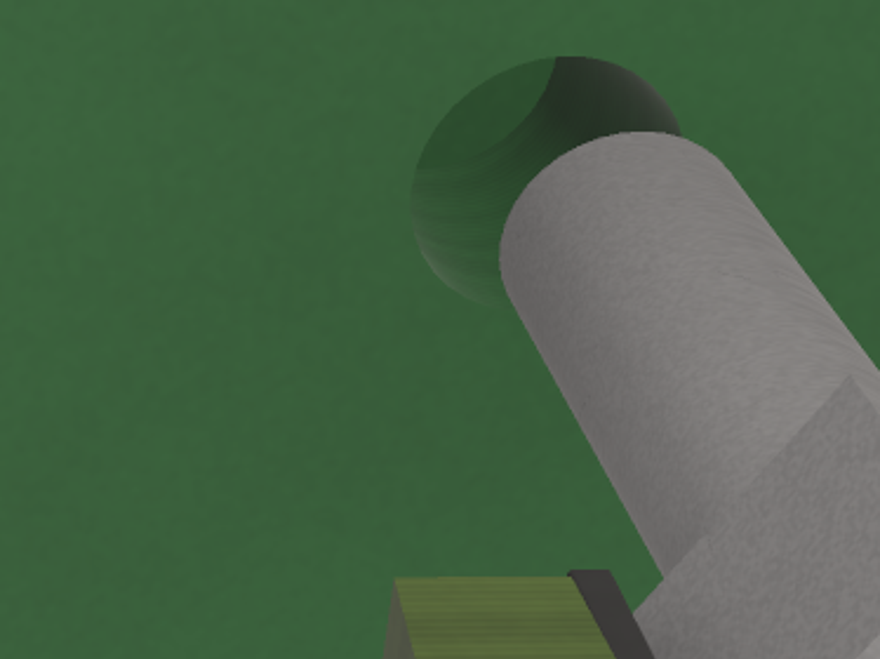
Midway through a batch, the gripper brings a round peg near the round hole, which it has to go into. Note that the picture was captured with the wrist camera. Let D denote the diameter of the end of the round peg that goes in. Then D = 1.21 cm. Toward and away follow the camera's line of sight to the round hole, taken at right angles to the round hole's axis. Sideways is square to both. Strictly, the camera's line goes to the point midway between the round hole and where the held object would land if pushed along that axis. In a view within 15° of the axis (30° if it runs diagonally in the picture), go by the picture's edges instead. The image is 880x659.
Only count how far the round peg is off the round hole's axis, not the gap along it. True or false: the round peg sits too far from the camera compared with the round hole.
True

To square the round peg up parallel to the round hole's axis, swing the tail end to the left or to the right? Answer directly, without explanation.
right

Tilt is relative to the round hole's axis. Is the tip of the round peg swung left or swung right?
It's swung right.

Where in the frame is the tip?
(622, 241)

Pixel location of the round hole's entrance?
(547, 186)

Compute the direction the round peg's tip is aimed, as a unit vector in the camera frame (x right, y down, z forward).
[-0.01, -0.48, 0.88]

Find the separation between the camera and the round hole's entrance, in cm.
15.1 cm

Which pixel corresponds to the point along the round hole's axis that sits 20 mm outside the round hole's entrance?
(702, 367)

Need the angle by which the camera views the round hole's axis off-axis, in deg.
31.1°

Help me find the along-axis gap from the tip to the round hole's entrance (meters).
0.003 m

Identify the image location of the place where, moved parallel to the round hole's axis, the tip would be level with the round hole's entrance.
(599, 215)
